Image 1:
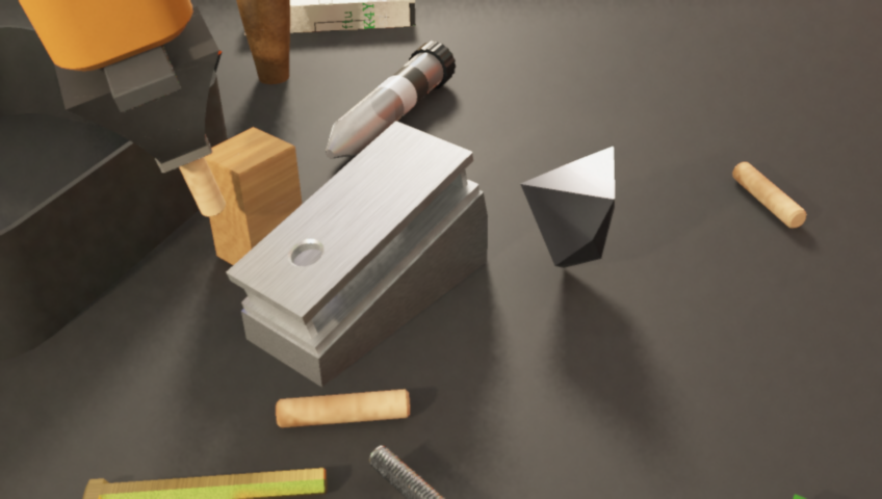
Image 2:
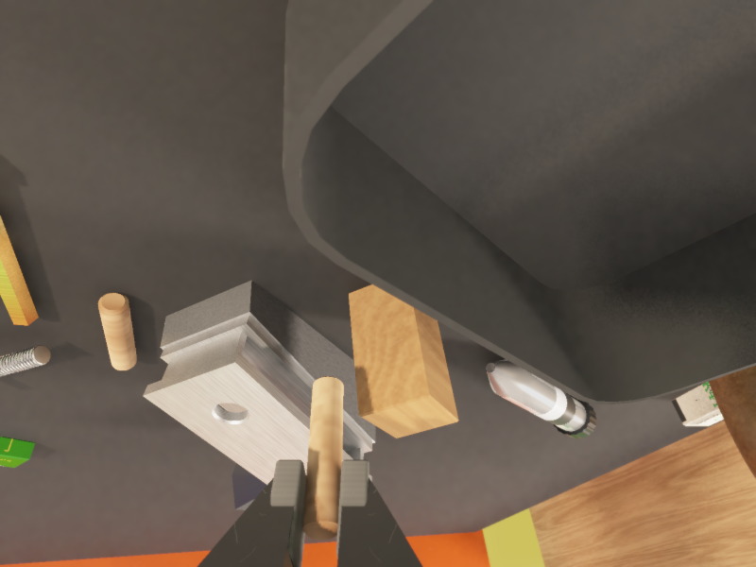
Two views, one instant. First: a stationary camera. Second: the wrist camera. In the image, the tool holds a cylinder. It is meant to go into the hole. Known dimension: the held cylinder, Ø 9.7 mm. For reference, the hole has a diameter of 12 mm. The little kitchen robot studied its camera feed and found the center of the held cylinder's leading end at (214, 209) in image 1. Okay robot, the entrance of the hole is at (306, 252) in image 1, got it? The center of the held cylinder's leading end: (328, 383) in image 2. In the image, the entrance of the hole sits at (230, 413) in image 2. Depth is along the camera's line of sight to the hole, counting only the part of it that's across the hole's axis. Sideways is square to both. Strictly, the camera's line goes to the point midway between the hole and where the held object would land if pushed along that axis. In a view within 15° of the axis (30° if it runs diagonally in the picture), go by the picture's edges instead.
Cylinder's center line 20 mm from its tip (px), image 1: (195, 169)
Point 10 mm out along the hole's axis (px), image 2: (223, 438)
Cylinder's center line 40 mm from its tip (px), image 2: (322, 510)
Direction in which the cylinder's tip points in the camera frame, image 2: [-0.05, -0.66, 0.75]
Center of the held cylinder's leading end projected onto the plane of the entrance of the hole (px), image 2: (329, 371)
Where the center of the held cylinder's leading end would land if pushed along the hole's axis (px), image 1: (218, 218)
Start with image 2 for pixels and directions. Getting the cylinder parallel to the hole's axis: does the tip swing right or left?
Right
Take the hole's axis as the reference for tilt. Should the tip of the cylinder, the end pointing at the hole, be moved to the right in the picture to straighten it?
Yes
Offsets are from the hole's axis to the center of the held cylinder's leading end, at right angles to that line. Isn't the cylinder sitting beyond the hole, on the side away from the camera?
No
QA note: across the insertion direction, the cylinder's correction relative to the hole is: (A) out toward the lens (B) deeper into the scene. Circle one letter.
B
